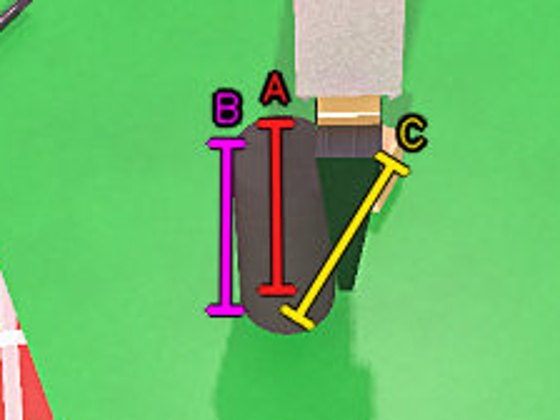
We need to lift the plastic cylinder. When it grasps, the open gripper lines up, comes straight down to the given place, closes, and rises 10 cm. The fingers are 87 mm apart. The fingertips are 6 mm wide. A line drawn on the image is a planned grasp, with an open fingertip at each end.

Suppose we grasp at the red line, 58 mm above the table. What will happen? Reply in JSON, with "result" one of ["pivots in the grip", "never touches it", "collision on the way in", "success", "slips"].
{"result": "success"}
